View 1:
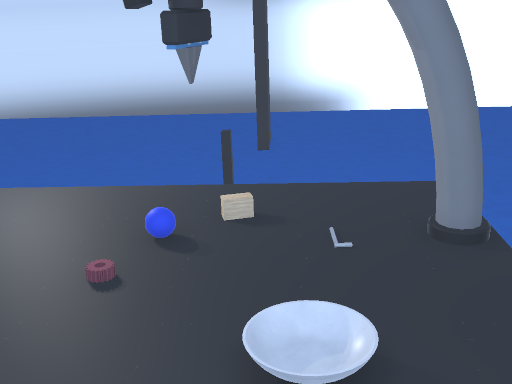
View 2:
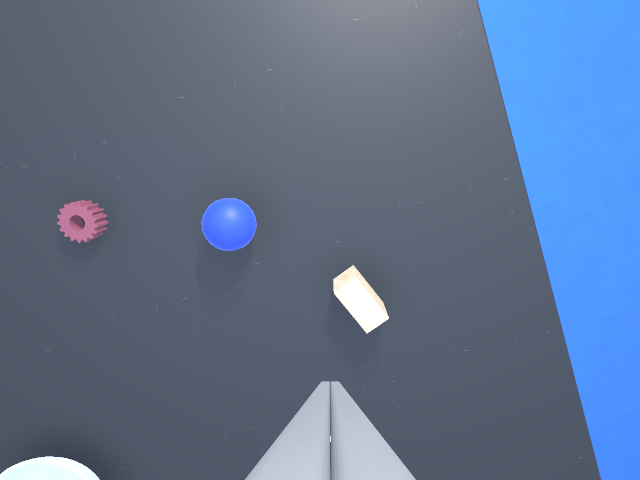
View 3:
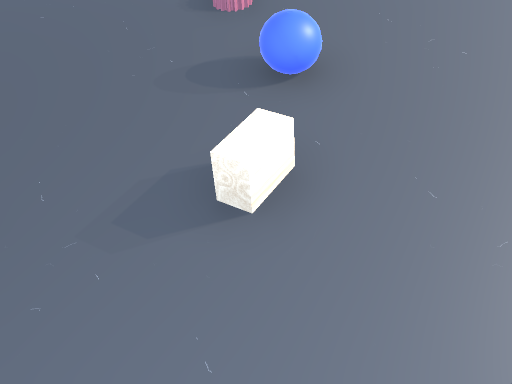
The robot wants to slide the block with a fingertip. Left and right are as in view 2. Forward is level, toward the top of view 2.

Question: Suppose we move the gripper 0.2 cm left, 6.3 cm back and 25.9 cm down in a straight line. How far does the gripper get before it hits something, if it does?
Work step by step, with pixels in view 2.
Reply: Path of the gripper's tip: (330, 385) to (327, 286)
Height above the table: 22.7 cm to -3.2 cm
After 21.1 cm, a finger hits the block at (337, 297).
Answer: About 21.1 cm
